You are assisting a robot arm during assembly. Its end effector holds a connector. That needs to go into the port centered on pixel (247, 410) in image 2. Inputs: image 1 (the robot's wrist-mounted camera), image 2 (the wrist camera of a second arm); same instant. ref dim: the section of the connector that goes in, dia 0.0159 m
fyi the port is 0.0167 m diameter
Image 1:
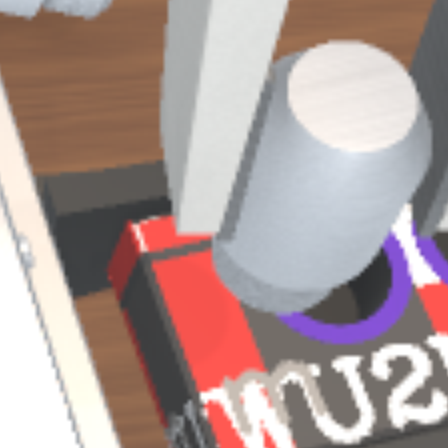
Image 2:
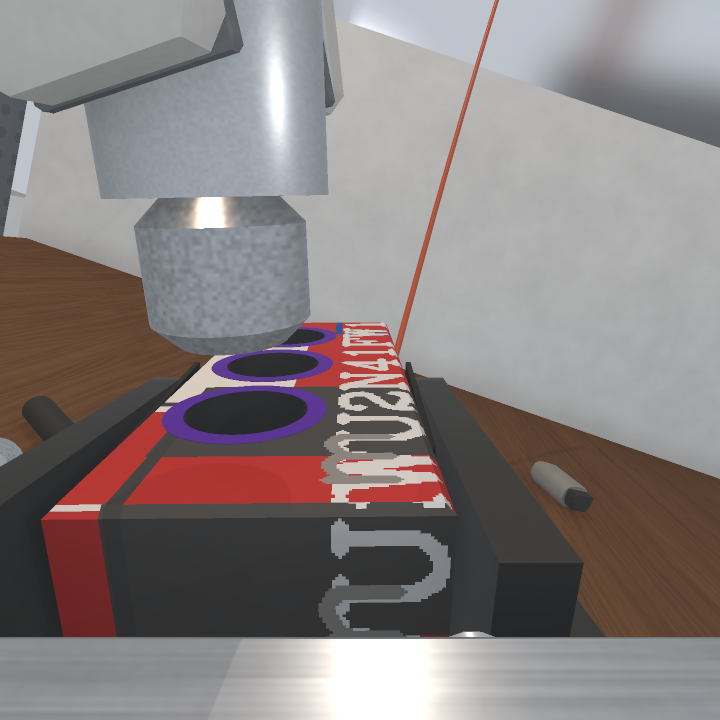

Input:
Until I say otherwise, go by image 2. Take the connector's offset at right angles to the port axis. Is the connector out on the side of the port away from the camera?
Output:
No

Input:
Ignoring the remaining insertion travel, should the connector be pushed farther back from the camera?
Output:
Yes.

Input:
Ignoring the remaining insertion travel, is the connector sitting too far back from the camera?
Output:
No.

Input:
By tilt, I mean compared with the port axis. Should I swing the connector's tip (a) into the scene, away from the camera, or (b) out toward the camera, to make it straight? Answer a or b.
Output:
b

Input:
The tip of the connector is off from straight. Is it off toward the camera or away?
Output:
away

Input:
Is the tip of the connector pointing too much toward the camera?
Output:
No

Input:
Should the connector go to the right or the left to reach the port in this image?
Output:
The right

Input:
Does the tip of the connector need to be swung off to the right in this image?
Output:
No.
